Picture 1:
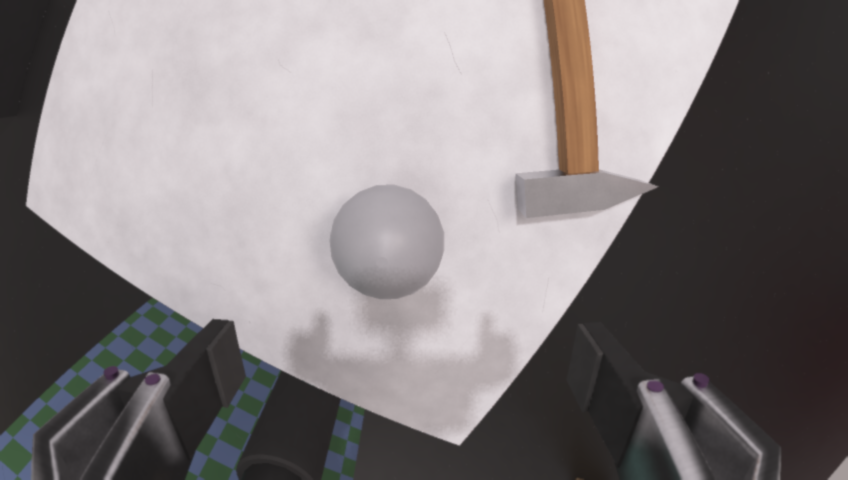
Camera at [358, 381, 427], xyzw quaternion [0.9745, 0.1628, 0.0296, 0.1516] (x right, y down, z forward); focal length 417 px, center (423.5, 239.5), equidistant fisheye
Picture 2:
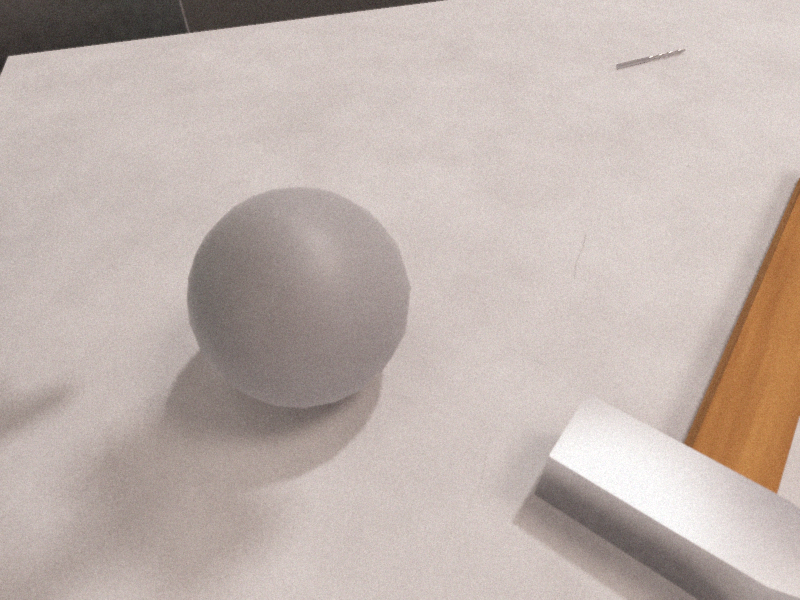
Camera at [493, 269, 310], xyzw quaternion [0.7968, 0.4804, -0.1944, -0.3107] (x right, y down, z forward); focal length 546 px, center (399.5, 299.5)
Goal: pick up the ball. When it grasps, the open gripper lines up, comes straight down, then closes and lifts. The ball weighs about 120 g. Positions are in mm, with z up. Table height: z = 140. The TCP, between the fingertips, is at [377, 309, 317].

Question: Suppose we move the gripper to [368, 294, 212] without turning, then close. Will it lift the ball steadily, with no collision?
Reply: No.
